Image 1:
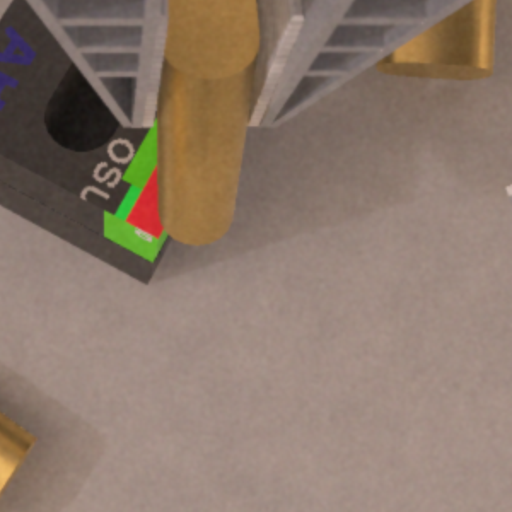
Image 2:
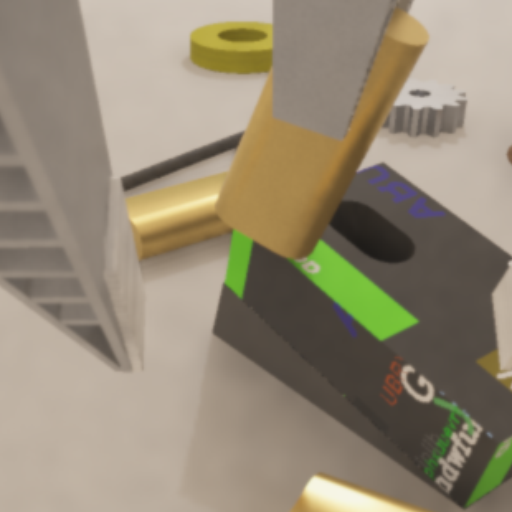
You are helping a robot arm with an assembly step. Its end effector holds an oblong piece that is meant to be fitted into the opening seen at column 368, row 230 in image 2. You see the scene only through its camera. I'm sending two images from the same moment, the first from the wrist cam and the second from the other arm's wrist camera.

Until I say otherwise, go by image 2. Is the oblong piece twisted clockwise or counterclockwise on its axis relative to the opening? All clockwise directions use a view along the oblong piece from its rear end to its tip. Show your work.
Across its tip, its midline runs from (217,198) to (312,252)
Matched to the opening, that would run from (233,190) to (297,262)
So it's rolled about 29° counterclockwise
So: counterclockwise
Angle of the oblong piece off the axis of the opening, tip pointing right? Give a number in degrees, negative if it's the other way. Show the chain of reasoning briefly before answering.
Tip at (264,225)
20 mm back along its center line: (296,159)
If it were straight, that would be at (279,153)
The difference has a component of 18.0 px right
At about 4.4 px/mm, that's 18.0 / 4.4 = 4.1 mm
Its rear end leans asin(4.1 / 20) = 12° that way, so its tip points left
So: -12
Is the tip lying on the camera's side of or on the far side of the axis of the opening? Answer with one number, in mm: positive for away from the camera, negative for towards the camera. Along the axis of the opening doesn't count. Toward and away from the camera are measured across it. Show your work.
Image 2: tip at (264,225), opening at (368,230)
Image 1: tip at (194,185), opening at (95,94)
Let g be the gap along the axis, d the offset away from image 2's camera, and s the offset to the right in image 2
s ≈ -25.4 mm
In image 2 it looks -5.6 mm out along the axis: 0.83 g + 0.56 d + 0.04 s = -5.6
In image 1 it looks 19.7 mm across the axis (right is positive): -0.99 d - 0.16 s = 19.7
Solving: g = 5.1 mm, d = -15.8 mm
So: -15.8
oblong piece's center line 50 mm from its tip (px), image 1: (205,35)
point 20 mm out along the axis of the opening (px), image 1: (94,55)
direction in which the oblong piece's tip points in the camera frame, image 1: [0.05, 0.52, 0.85]
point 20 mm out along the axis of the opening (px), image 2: (389,163)
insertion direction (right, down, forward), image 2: [-0.14, 0.69, 0.71]
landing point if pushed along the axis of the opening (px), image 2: (261,242)
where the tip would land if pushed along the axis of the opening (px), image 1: (192,192)
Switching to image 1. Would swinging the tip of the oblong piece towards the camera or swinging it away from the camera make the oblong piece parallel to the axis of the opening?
away
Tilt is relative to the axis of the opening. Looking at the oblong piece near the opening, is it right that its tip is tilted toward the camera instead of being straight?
Yes
